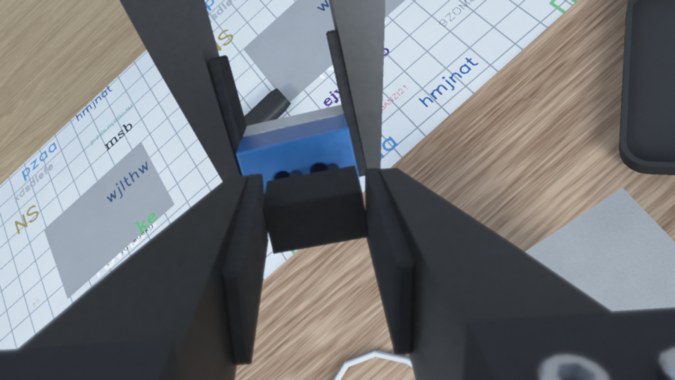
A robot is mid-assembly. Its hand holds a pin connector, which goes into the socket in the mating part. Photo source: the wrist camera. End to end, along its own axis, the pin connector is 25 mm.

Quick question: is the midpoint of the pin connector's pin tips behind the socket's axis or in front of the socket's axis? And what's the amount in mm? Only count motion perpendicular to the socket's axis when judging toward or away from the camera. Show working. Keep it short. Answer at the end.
Tip at (314, 173), socket at (301, 176)
Gap along the axis ≈ 0.1 mm
Pushed straight in, it lands at (314, 173)
Its miss has a component of 3.4 px toward the viewer
Scale that way ≈ 4.37 px/mm
Offset = 3.4 / 4.37 = 0.8 mm
Final answer: In front, 0.8 mm
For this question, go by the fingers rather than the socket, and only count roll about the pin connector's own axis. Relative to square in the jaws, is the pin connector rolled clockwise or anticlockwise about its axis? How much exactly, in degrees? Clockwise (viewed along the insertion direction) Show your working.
Across its tip, its midline runs from (288, 177) to (339, 168)
Square in the fingers, that would run from (288, 174) to (339, 172)
So it's rolled about 8° anticlockwise
Final answer: Anticlockwise, 8°
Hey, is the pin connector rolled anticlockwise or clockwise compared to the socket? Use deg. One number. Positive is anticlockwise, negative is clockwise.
-3
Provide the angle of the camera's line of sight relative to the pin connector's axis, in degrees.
20°
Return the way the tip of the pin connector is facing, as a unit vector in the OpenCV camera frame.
[-0.06, -0.37, 0.93]
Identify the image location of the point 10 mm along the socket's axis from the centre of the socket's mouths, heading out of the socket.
(301, 194)
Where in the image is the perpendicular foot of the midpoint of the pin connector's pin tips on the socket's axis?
(301, 177)
